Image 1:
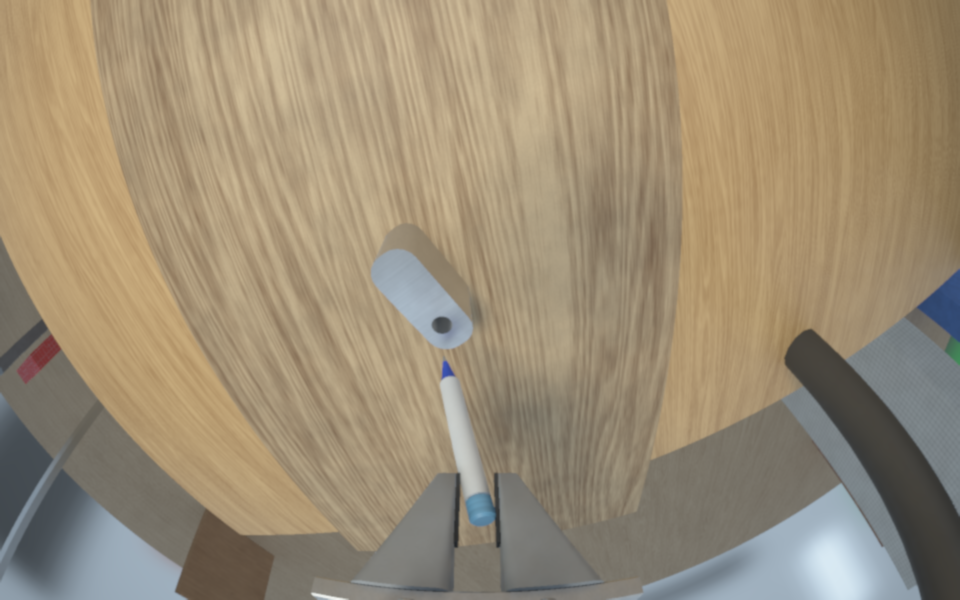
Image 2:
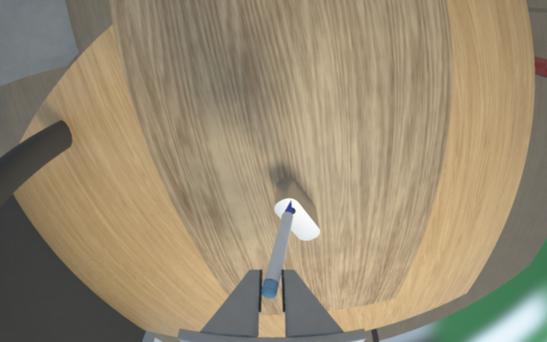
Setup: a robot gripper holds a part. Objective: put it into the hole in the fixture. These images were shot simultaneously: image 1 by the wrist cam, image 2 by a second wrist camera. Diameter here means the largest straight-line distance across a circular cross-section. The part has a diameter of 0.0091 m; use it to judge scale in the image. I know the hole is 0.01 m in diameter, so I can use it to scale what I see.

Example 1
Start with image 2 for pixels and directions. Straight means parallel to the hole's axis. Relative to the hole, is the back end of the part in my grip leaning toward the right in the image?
No
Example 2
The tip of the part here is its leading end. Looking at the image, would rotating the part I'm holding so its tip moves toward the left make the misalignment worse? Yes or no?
No
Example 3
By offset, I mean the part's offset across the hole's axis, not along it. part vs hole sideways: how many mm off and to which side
0.8 mm, right
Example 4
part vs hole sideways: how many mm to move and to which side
0.8 mm, left
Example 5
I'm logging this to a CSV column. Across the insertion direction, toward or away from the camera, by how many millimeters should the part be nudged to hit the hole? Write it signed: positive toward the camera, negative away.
-15.7
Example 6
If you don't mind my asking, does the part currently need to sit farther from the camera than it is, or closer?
farther
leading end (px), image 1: [443, 356]
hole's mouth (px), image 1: [442, 325]
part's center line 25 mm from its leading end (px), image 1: [451, 390]
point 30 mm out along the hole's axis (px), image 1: [440, 364]
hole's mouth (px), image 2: [290, 211]
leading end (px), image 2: [291, 200]
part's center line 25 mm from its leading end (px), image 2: [286, 219]
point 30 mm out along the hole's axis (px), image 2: [290, 234]
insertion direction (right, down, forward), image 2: [0.06, -0.48, 0.87]
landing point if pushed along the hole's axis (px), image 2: [291, 197]
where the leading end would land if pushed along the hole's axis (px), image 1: [443, 351]
